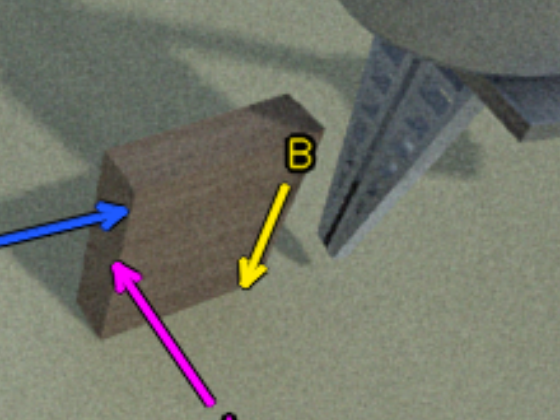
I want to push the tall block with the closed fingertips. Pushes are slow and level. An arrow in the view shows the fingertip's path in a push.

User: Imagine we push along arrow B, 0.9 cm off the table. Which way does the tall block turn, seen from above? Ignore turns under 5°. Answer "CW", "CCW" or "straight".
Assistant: CW
